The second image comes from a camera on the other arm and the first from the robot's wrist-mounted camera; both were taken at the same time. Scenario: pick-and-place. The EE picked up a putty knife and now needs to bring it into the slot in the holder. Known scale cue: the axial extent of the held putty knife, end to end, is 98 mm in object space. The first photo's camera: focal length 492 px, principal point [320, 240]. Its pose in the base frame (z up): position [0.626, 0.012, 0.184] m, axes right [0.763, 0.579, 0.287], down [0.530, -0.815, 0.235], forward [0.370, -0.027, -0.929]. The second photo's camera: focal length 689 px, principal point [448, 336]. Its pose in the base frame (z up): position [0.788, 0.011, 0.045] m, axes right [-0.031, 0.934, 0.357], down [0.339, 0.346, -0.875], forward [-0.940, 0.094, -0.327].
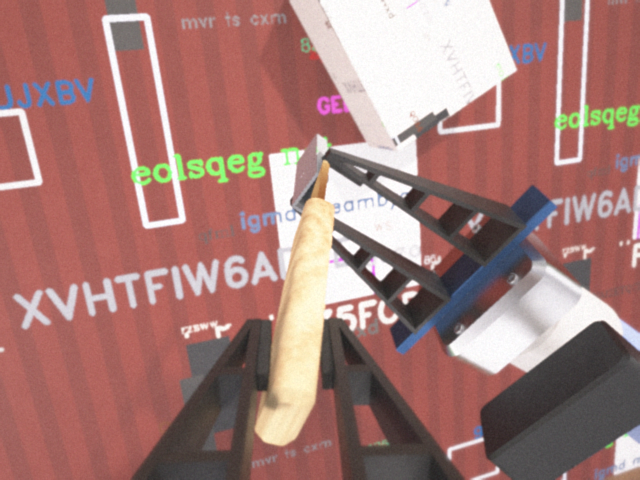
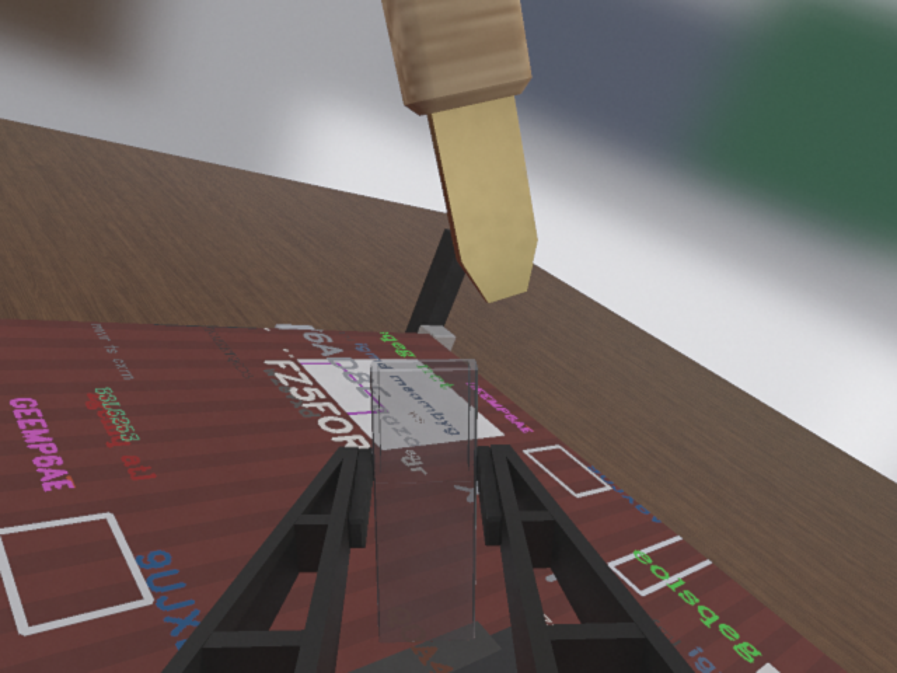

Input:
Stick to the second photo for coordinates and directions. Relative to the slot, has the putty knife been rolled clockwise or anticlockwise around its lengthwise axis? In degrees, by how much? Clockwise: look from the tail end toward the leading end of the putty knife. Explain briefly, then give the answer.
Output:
Across its leading end, its midline runs from [487, 302] to [525, 290]
Matched to the slot, that would run from [485, 301] to [527, 292]
So it's rolled about 18° anticlockwise
Answer: Anticlockwise, 18°
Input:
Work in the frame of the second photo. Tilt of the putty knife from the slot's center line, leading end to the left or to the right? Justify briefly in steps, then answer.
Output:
Leading end at [506, 296]
30 mm back along its center line: [471, 111]
If it were straight, that would be at [510, 107]
The difference has a component of 39.2 px to the left
At about 6.49 px/mm, that's 39.2 / 6.49 = 6.0 mm
Its tail end leans asin(6.0 / 30) = 12° that way, so its leading end points to the right
Answer: Right
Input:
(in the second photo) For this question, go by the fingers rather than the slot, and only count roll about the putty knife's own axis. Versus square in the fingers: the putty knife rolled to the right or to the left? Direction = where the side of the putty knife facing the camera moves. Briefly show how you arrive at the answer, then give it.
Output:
Across its leading end, its midline runs from [487, 302] to [525, 290]
Square in the fingers, that would run from [490, 303] to [522, 289]
So it's rolled about 15° to the left
Answer: Left
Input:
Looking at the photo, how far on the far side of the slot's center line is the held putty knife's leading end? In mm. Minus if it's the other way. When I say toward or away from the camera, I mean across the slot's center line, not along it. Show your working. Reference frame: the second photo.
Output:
The second photo: leading end at [506, 296], slot at [423, 365]
The first photo: leading end at [322, 168], slot at [310, 193]
Let g be the gap along the axis, d the offset away from the second photo's camera, and s the offset to the right in the second photo
s ≈ 13.5 mm
In the second photo it looks 11.3 mm out along the axis: 0.95 g + 0.31 d - 0.02 s = 11.3
In the first photo it looks 4.0 mm across the axis (right is positive): -0.79 d + 0.61 s = 4.0
Solving: g = 10.4 mm, d = 5.4 mm
Answer: 5.4
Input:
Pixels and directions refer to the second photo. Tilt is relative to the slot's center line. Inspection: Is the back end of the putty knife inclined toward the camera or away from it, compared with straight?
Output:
The back end is inclined 3° toward the camera.
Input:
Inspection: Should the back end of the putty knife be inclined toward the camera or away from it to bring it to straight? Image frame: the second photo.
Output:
The back end should be inclined 3° away from the camera.
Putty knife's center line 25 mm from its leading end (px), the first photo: [315, 210]
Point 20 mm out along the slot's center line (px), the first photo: [309, 216]
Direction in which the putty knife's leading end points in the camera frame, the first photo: [0.08, -0.63, 0.77]
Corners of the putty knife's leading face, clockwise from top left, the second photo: [485, 301], [523, 290], [526, 291], [488, 303]
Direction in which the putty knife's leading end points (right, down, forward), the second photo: [0.20, 0.93, 0.31]
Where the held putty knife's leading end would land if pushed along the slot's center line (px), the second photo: [504, 356]
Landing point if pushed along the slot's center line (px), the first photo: [321, 159]
